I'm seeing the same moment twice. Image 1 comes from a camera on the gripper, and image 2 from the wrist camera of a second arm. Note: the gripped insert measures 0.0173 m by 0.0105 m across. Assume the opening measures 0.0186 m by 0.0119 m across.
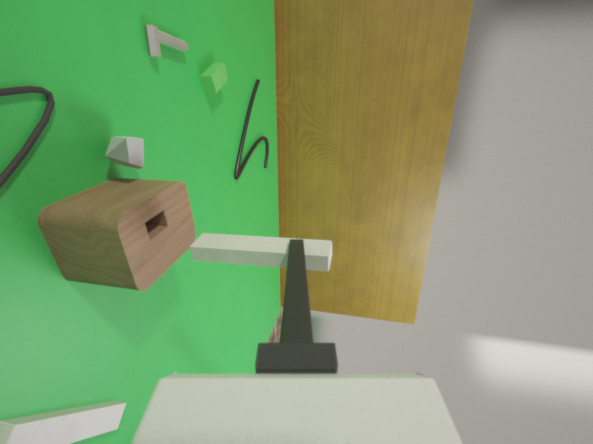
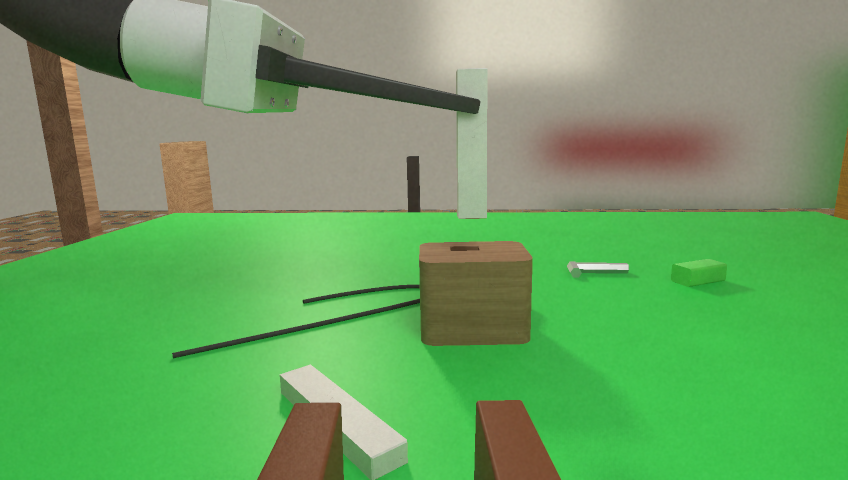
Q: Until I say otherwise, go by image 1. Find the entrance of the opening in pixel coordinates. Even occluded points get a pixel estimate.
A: [157, 224]
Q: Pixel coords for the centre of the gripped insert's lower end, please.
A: [197, 246]
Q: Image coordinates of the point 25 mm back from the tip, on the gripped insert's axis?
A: [232, 248]
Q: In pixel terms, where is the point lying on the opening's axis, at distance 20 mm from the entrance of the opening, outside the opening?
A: [185, 227]
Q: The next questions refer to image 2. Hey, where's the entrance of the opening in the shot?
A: [464, 248]
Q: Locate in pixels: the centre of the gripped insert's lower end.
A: [471, 217]
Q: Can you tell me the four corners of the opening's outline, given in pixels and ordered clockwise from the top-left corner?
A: [450, 246], [478, 245], [480, 250], [451, 250]
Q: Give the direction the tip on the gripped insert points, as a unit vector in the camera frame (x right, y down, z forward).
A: [0.02, 0.98, 0.19]
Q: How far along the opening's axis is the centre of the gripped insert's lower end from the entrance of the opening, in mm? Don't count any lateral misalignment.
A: 23.3 mm
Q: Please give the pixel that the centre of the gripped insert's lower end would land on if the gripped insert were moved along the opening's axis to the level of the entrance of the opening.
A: [471, 254]
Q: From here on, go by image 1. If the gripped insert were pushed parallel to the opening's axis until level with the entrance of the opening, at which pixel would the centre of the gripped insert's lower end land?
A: [165, 243]
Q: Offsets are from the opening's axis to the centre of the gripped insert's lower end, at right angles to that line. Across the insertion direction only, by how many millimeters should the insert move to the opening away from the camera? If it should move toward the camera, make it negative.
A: -11.0 mm
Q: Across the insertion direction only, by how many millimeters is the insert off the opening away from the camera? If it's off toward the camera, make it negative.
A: +11.0 mm
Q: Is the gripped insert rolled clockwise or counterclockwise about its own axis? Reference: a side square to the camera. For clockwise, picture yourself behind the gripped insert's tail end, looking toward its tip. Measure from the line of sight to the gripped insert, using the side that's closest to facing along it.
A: counterclockwise
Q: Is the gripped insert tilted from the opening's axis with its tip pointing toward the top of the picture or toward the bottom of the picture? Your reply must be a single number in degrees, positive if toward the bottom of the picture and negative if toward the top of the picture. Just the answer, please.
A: 2
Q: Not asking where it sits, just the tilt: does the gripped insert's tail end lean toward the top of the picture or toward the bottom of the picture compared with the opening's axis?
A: up
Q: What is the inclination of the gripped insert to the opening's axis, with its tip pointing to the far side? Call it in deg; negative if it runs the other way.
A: 1
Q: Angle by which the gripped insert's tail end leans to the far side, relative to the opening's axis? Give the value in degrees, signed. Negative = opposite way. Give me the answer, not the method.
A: -1
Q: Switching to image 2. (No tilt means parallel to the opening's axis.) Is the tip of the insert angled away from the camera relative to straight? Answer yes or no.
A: no
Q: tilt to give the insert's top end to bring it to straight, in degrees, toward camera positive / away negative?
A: +2°
